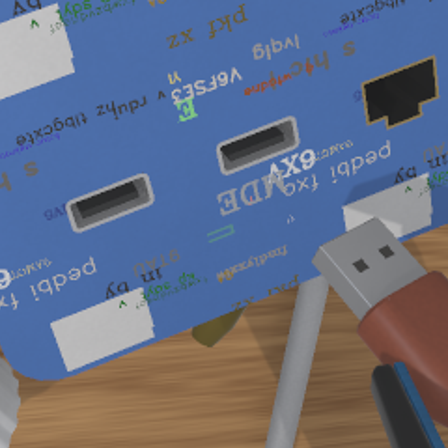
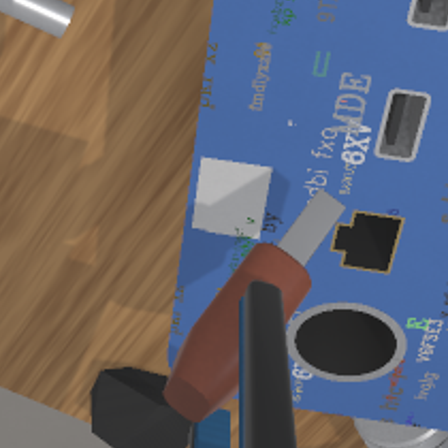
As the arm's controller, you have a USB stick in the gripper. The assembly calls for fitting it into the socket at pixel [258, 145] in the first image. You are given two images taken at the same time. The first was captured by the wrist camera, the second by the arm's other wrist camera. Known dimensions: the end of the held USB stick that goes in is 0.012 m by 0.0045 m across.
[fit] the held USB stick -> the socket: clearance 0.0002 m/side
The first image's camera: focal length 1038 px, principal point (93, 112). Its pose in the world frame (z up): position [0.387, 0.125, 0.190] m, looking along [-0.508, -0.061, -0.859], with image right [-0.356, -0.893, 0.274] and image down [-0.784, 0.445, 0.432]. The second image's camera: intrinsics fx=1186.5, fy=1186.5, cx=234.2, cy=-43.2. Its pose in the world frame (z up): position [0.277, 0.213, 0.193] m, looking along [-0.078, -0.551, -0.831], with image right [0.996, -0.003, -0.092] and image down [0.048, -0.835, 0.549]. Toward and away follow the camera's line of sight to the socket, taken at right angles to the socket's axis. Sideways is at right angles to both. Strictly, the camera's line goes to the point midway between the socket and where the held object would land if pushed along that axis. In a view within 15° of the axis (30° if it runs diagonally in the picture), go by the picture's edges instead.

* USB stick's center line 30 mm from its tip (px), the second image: (199, 381)
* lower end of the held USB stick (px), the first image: (343, 238)
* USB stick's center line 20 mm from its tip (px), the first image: (434, 343)
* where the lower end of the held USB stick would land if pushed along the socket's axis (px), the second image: (324, 141)
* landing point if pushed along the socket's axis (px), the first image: (298, 188)
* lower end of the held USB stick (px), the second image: (321, 215)

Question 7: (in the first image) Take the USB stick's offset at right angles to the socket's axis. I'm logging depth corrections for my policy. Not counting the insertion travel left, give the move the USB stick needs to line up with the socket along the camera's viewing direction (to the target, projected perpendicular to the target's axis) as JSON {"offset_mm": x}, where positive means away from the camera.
{"offset_mm": -12.2}

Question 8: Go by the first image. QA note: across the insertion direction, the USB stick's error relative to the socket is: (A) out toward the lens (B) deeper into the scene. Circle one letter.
B
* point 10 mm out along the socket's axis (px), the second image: (404, 172)
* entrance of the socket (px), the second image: (402, 125)

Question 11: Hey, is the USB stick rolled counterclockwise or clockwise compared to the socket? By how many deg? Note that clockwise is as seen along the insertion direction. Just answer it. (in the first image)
clockwise, 13°

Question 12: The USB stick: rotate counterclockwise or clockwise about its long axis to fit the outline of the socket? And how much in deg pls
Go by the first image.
counterclockwise, 13°
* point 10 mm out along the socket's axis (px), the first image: (285, 176)
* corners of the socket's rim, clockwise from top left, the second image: (393, 91), (427, 96), (410, 158), (378, 153)

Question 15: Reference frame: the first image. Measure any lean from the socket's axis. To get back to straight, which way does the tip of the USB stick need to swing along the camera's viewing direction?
Away from the camera

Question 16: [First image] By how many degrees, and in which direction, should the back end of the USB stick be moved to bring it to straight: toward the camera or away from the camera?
30°, toward the camera
